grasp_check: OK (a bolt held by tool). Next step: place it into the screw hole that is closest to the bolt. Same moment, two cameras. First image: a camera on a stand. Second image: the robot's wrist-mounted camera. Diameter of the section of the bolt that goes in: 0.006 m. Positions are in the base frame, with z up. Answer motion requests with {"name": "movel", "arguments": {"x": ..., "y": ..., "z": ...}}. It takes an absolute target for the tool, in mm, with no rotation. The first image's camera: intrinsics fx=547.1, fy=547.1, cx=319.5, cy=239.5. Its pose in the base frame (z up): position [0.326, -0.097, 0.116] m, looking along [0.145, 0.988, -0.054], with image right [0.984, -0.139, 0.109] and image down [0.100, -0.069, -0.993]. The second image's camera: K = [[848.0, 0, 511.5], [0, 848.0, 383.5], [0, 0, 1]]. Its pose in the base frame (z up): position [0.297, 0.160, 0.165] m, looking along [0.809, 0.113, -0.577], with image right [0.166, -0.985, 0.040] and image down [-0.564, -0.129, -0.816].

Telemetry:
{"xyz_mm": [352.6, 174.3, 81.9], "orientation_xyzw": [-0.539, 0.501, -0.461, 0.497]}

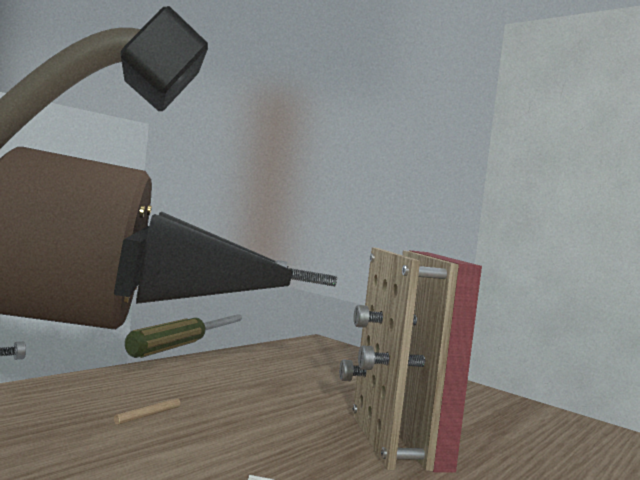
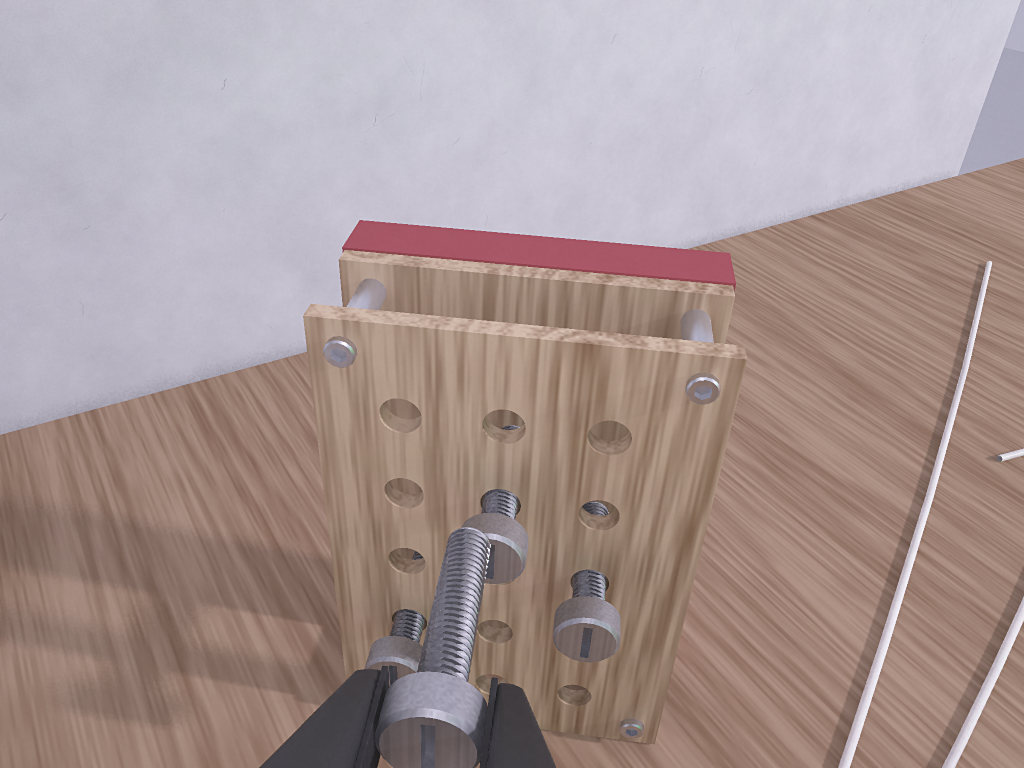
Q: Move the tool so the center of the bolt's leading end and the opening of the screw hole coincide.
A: {"name": "movel", "arguments": {"x": 378.3, "y": 174.1, "z": 82.1}}
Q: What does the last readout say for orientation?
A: [-0.539, 0.501, -0.461, 0.497]
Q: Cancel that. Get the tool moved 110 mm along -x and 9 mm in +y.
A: {"name": "movel", "arguments": {"x": 242.6, "y": 183.3, "z": 81.9}}
